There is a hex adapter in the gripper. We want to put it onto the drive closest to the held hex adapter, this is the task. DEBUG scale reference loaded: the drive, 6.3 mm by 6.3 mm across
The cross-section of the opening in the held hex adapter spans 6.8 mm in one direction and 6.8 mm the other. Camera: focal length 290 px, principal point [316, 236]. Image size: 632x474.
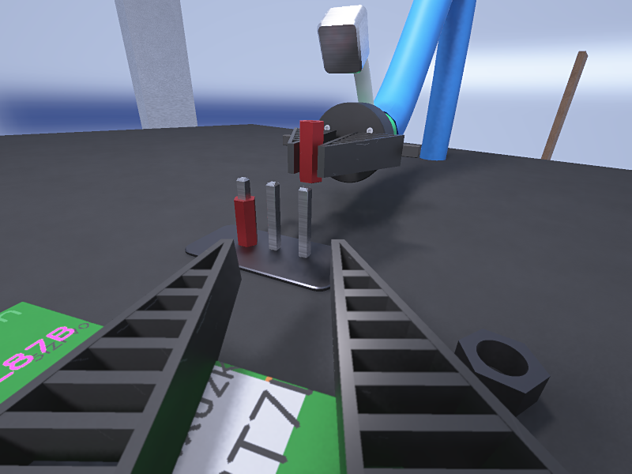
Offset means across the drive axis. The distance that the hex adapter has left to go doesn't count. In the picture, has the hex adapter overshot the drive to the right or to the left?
It has overshot to the right.
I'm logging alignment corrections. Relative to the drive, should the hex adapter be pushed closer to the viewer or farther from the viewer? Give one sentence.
It should be pushed closer to the viewer.
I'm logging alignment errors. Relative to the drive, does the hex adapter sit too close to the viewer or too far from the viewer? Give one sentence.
It sits too far from the viewer.
